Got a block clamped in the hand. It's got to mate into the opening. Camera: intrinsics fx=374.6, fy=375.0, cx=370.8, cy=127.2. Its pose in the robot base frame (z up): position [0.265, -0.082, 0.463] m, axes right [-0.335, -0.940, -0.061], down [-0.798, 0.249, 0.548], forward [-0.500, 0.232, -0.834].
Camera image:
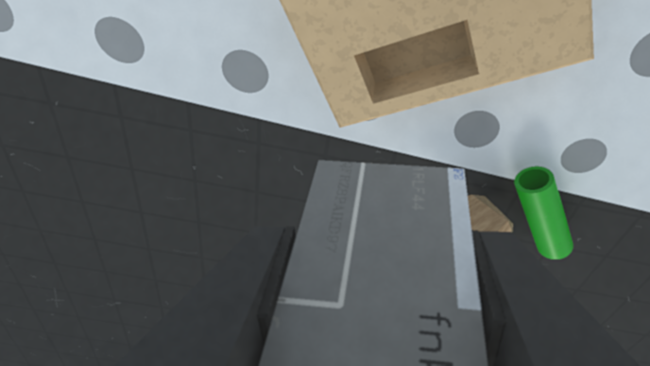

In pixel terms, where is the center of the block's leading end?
[389, 183]
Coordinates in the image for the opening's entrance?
[416, 64]
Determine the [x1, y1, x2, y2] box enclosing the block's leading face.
[318, 159, 463, 206]
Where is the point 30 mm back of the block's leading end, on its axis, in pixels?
[377, 334]
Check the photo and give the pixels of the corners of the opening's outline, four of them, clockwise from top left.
[353, 55], [467, 19], [479, 74], [373, 103]
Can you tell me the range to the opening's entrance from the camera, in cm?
11.7 cm
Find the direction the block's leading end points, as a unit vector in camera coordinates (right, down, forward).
[0.10, -0.65, 0.76]
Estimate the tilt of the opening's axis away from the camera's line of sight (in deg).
24 deg
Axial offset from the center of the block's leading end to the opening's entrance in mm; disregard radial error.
47 mm
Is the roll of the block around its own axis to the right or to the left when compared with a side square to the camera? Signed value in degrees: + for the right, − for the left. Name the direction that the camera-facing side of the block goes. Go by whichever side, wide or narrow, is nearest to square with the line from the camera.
-2
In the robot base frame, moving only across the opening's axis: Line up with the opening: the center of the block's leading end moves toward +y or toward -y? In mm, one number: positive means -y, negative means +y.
9
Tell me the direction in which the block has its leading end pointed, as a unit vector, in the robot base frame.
[0.10, -0.08, -0.99]
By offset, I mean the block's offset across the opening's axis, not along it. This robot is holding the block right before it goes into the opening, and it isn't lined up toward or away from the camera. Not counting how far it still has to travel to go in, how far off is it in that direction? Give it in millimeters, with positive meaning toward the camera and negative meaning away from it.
-6 mm
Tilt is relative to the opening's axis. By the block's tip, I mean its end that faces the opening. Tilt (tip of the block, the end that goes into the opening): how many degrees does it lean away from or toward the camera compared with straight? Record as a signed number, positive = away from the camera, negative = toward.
-7°
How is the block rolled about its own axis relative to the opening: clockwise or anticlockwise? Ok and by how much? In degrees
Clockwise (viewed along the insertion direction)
clockwise, 19 deg
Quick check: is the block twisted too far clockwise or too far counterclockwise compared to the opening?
clockwise
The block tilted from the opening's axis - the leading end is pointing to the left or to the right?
right
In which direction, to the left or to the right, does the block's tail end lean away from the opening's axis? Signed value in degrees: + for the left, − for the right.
3
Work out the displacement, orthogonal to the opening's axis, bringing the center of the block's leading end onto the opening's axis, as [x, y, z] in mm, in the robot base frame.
[3.8, -9.0, 0.0]
